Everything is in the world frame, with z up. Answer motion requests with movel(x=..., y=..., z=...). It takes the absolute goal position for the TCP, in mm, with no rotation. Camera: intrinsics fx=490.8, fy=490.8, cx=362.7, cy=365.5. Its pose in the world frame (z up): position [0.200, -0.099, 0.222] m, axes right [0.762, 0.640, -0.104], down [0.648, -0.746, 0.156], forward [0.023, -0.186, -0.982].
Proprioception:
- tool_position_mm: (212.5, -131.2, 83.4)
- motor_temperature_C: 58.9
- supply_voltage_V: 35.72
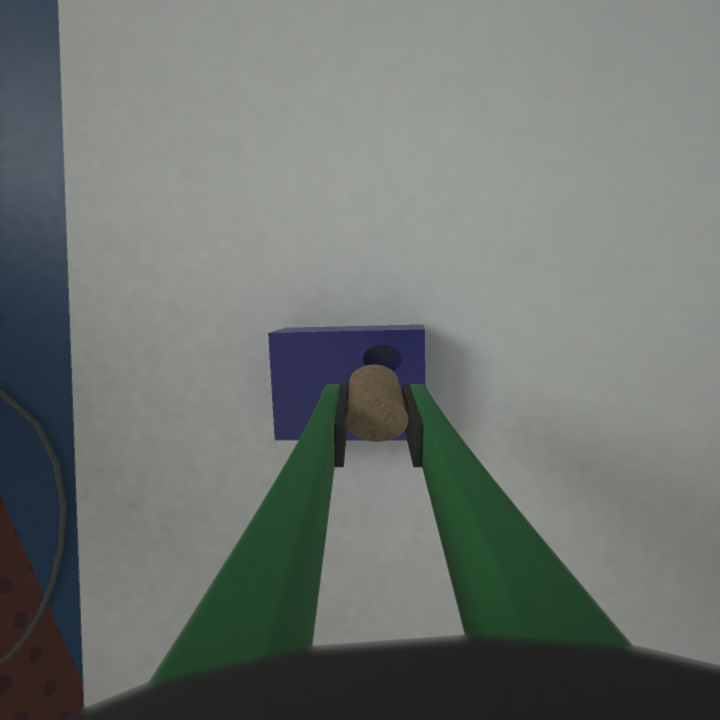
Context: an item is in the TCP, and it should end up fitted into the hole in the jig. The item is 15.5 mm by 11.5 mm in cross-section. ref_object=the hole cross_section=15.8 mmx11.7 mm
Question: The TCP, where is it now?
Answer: (212.5, -131.2, 83.4)
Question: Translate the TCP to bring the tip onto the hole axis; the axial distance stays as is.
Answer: movel(x=211.7, y=-130.2, z=83.4)
